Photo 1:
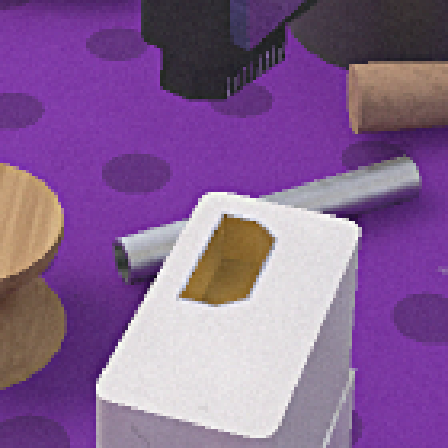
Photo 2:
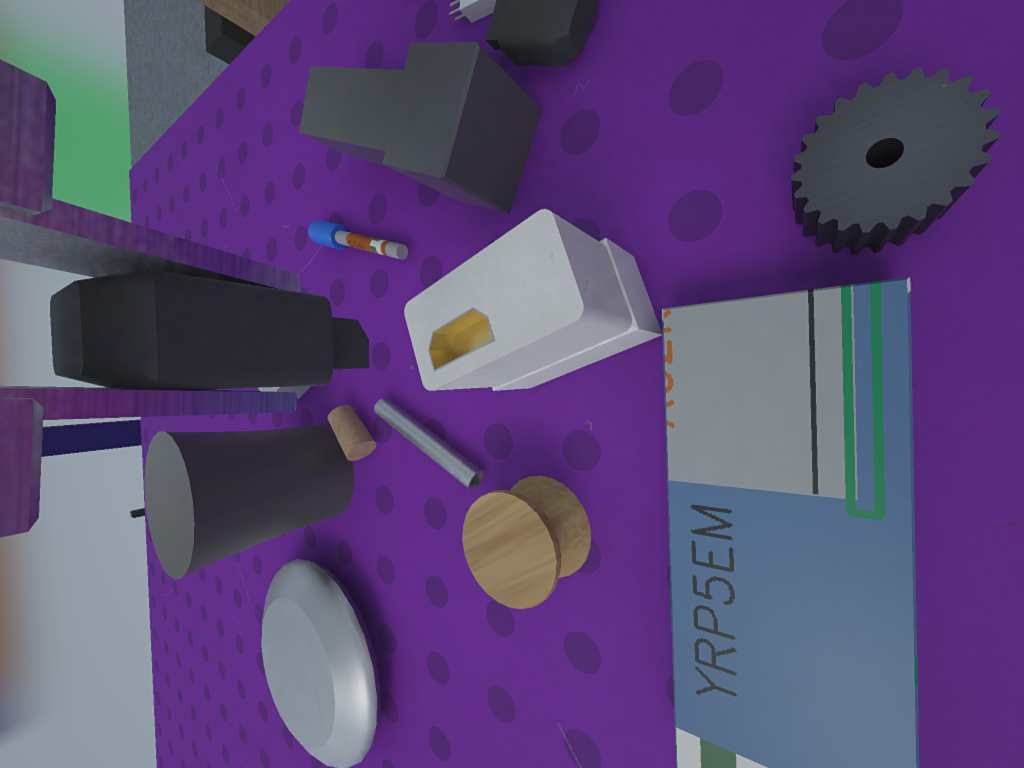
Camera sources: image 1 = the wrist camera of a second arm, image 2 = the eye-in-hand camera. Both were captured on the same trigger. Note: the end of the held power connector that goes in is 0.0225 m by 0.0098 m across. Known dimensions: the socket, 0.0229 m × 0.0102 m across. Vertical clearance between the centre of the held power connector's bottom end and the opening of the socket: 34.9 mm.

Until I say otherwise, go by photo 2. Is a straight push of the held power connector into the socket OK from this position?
No. Roll the held power connector 20° counterclockwise, as seen from its tail end. Shift the held power connector 4 mm toward the top of the picture and 2 mm to the near side. Then slide it straight in.
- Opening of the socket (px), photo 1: (231,261)
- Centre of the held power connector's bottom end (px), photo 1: (230,69)
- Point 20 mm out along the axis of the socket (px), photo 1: (235,162)
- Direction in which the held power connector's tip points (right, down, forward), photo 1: [-0.02, 0.86, 0.51]
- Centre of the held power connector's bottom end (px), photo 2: (336,345)
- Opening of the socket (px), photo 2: (457,338)
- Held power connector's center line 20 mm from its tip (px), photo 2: (230,340)
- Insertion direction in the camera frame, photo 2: [0.58, -0.04, 0.81]
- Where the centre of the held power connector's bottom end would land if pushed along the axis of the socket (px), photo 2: (450,351)
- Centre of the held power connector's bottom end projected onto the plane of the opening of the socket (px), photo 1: (224,245)
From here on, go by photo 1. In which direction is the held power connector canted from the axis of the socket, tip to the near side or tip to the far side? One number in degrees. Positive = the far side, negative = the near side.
0
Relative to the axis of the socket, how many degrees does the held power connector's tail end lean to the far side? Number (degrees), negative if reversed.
0
